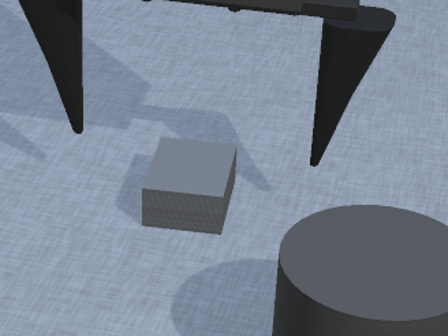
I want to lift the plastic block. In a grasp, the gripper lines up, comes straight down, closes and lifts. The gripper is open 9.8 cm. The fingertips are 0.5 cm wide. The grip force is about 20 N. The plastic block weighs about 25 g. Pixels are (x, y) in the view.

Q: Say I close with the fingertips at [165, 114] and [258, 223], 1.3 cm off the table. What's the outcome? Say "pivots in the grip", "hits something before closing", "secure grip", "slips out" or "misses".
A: slips out
